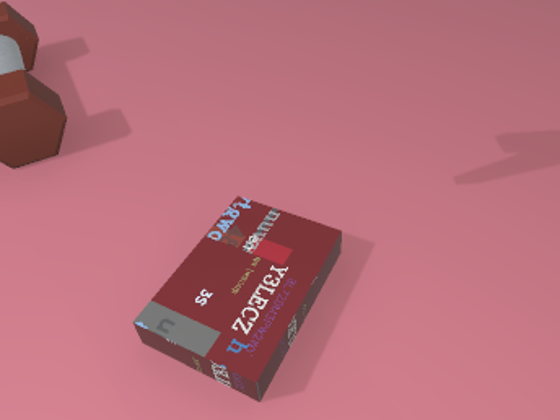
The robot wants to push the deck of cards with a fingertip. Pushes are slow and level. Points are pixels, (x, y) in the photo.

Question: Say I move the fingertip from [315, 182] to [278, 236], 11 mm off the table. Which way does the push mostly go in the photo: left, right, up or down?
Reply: down

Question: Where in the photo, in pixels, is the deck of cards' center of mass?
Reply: [247, 284]

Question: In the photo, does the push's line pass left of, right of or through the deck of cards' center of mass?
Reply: Through it

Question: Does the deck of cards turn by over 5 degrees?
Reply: No.
